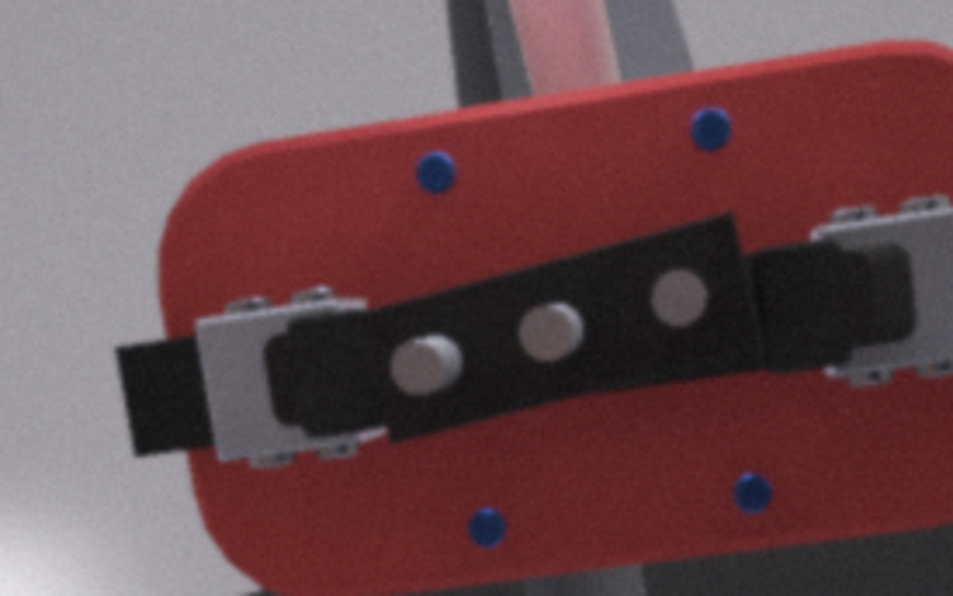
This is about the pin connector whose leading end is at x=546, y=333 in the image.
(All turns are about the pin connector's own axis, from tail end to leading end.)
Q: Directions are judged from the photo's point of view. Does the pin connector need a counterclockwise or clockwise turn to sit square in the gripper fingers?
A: clockwise
